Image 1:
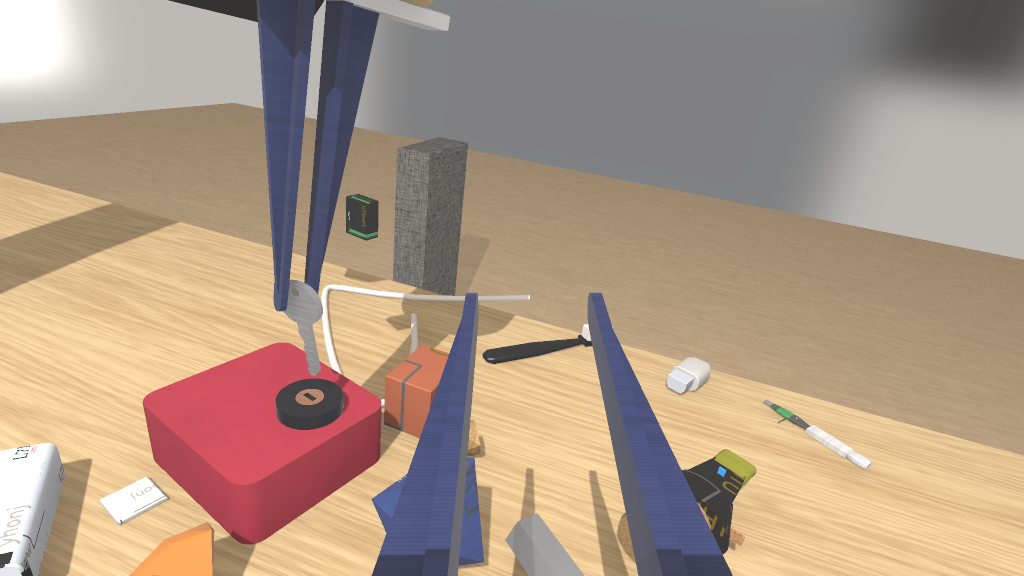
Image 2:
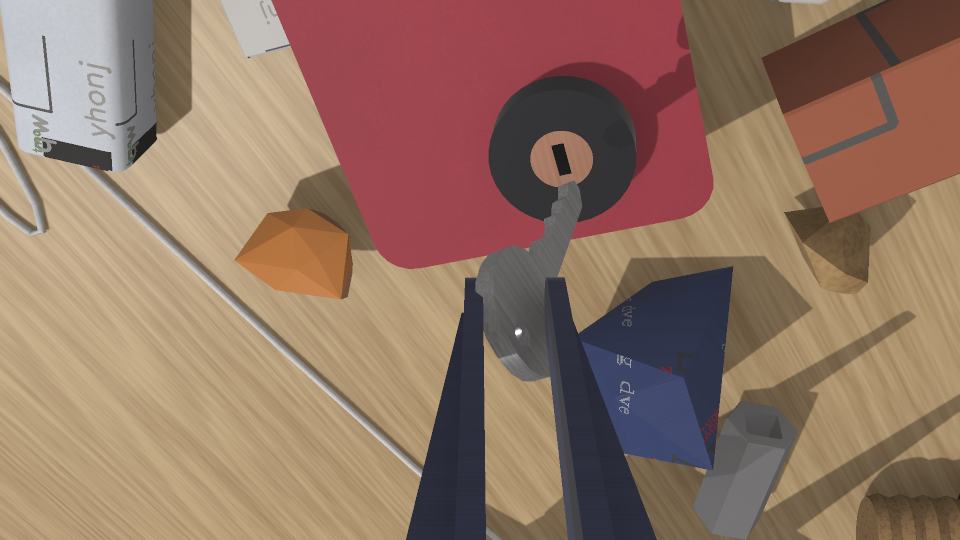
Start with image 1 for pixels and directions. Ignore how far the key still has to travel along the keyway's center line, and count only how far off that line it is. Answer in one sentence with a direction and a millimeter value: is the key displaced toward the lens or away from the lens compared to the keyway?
It is displaced 1.1 mm away from the lens.

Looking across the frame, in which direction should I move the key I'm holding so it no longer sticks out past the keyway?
To the left.

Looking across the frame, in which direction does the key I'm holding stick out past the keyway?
To the right.

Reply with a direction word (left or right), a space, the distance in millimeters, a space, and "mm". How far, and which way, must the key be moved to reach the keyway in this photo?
left 2.4 mm

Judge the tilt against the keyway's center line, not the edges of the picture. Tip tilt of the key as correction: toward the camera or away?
As correction, the tip should be tilted 5° toward the camera.

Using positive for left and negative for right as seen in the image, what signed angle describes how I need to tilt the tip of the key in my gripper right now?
7°

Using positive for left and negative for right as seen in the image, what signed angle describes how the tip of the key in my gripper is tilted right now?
-7°

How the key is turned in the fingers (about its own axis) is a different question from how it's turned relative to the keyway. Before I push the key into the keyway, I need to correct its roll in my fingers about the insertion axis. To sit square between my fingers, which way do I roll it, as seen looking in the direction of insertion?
Clockwise

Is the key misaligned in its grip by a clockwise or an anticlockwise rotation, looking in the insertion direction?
Anticlockwise

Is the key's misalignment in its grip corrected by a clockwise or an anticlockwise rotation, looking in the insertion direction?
Clockwise

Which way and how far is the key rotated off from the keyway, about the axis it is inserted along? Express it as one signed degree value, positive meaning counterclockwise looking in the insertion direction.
+15°

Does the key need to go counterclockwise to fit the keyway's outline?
No
